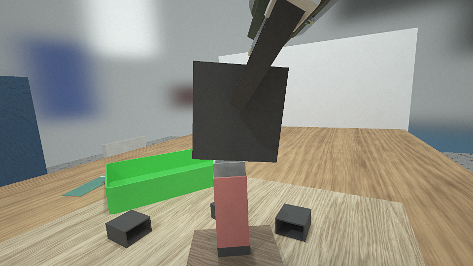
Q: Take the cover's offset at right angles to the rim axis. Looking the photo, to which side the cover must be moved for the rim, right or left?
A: Left
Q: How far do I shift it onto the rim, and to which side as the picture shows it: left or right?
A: 3 mm to the left
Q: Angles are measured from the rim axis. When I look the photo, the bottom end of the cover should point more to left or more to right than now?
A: right
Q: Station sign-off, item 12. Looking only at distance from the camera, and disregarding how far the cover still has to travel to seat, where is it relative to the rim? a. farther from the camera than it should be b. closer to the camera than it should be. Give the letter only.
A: b
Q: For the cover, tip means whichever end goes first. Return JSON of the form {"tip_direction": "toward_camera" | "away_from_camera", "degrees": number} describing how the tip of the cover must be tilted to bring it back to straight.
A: {"tip_direction": "toward_camera", "degrees": 7}
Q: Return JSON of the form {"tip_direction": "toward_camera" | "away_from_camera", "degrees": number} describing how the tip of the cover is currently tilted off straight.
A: {"tip_direction": "away_from_camera", "degrees": 7}
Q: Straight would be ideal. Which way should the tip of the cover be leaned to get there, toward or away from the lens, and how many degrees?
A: Toward the lens, 7°
